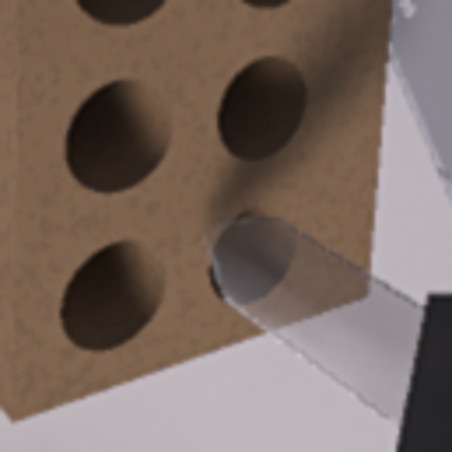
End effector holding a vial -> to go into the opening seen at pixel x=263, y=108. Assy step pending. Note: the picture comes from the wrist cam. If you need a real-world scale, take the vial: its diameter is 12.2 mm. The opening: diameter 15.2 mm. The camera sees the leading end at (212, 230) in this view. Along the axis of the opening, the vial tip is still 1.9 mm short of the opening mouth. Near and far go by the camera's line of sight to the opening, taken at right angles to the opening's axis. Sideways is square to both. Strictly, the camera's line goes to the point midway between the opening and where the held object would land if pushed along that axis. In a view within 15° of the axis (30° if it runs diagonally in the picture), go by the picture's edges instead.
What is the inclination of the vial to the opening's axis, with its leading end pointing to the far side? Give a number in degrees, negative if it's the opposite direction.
+1
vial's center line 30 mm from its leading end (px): (352, 326)
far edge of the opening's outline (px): (296, 131)
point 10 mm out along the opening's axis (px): (306, 131)
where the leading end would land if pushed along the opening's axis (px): (204, 225)
